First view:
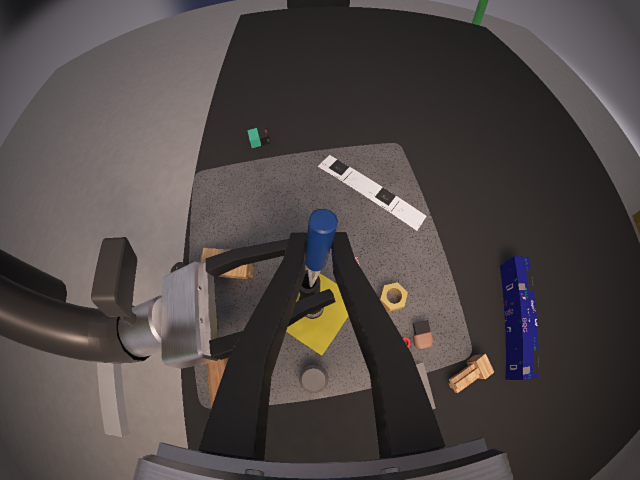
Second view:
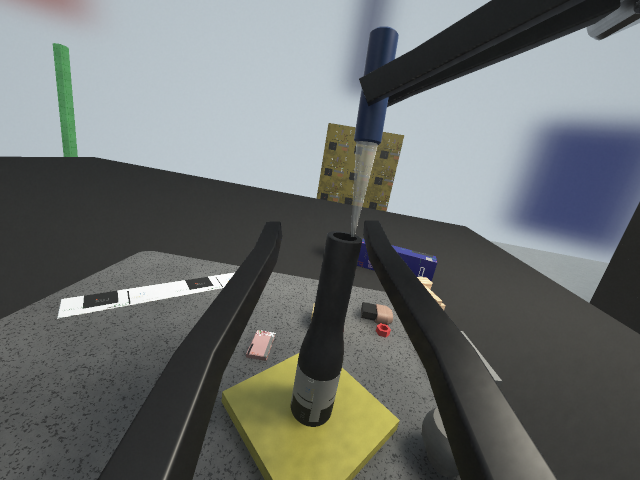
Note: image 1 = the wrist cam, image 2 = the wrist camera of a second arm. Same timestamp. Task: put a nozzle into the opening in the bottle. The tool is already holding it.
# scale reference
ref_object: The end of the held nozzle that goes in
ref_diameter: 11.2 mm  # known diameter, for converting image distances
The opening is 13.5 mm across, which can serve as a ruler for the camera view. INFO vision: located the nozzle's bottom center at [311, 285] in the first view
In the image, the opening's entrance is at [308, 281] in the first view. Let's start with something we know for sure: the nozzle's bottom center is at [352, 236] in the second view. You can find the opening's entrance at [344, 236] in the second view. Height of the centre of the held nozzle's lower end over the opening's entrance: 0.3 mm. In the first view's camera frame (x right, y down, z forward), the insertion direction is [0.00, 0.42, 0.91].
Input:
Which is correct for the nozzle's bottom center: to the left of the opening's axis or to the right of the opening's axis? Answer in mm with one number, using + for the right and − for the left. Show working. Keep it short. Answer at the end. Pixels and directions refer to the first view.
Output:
Bottom at [311, 285], opening at [308, 281]
Gap along the axis ≈ 0.3 mm
Pushed straight in, it lands at [311, 285]
Its miss has a component of 2.1 px to the right
Scale that way ≈ 1.22 px/mm
Offset = 2.1 / 1.22 = 1.7 mm
Answer: +1.7

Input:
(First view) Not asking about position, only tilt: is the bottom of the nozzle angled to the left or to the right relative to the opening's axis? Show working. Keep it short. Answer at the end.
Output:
Bottom at [311, 285]
50 mm back along its center line: [315, 262]
If it were straight, that would be at [308, 265]
The difference has a component of 7.4 px to the right
At about 1.55 px/mm, that's 7.4 / 1.55 = 4.8 mm
Its upper end leans asin(4.8 / 50) = 6° that way, so its bottom points to the left
Answer: left

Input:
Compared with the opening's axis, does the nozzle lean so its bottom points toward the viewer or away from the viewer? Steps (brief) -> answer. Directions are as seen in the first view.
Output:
If it were straight, the nozzle would be seen about 15° from end-on
It's seen about 18° from end-on
Its upper end leans 18 - 15 = 3° away from the viewer, so its bottom points toward the viewer
Answer: toward

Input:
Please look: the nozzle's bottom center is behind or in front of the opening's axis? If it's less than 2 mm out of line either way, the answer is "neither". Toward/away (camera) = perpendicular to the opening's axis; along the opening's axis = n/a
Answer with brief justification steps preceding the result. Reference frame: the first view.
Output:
The first view: bottom at [311, 285], opening at [308, 281]
The second view: bottom at [352, 236], opening at [344, 236]
Let g be the gap along the axis, d the offset away from the first view's camera, and s the offset to the right in the first view
s ≈ 1.8 mm
In the first view it looks -4.0 mm out along the axis: 0.28 g + 0.96 d - 0.01 s = -4.0
In the second view it looks 0.8 mm out along the axis: 0.96 g - 0.01 d + 0.28 s = 0.8
Solving: g = 0.3 mm, d = -4.2 mm
Answer: in front
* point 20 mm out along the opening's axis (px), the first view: [307, 273]
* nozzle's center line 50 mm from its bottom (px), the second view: [367, 143]
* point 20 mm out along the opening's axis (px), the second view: [351, 201]
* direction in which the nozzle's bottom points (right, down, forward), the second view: [-0.13, 0.98, 0.17]
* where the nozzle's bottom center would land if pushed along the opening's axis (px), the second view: [352, 237]

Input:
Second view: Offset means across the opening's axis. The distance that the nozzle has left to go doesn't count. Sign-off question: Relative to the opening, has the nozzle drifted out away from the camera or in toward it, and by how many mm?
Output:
Out away from the camera, 2.0 mm

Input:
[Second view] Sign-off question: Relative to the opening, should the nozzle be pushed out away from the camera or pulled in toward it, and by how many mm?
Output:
In toward the camera, 2.0 mm

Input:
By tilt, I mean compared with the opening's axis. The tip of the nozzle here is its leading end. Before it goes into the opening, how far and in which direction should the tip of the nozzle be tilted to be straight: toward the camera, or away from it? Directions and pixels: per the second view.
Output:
5° away from the camera

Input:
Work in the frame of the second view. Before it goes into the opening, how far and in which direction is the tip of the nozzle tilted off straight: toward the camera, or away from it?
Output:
5° toward the camera
